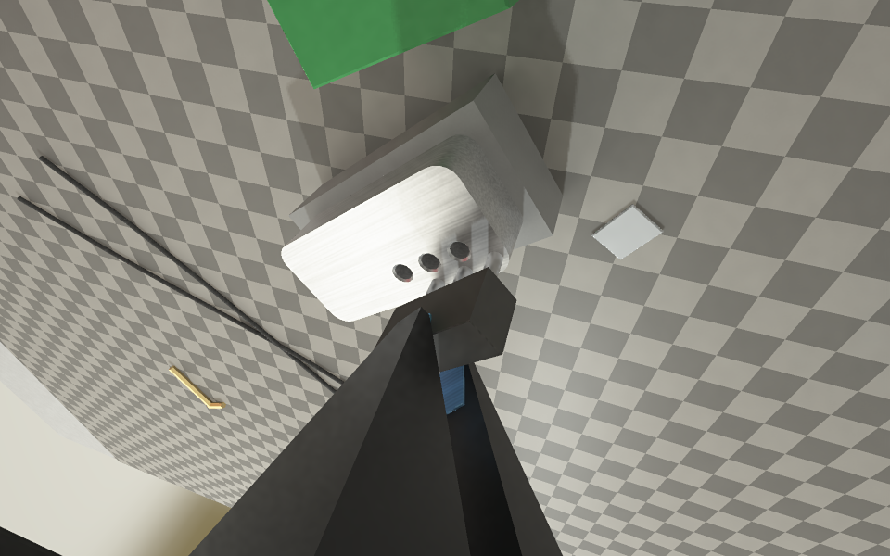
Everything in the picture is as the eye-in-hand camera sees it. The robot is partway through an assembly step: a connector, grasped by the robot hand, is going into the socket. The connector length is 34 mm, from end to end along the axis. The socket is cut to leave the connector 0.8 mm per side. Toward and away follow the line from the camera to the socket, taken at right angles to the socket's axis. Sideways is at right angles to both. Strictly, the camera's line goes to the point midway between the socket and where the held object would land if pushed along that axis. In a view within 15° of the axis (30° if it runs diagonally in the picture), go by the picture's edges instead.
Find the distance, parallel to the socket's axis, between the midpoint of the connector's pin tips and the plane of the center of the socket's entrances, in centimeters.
0.03 cm

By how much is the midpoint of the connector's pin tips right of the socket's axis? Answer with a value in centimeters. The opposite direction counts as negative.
+1.14

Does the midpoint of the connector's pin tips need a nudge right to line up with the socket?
No

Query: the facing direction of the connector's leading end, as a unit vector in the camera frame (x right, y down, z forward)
[0.29, -0.65, 0.70]

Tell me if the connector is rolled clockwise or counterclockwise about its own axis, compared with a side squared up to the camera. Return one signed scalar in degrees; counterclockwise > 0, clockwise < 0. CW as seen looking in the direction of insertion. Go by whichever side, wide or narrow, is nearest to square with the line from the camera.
-34

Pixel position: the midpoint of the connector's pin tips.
(465,271)

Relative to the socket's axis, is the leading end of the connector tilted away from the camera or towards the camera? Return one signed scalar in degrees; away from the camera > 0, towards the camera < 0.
-1

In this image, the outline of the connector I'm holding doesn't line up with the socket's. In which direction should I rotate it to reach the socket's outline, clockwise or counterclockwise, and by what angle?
Clockwise, 5°.

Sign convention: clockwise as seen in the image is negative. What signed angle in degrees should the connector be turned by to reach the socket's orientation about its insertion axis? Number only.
-5

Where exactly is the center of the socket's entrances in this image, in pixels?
(429,262)

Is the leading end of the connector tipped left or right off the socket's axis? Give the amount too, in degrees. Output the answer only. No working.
Left, 2 degrees

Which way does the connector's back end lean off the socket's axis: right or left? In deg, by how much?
Right, 2 degrees

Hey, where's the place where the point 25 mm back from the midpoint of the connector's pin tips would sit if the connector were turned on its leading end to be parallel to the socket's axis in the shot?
(439,327)

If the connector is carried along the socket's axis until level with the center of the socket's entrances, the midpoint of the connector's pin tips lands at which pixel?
(465,271)
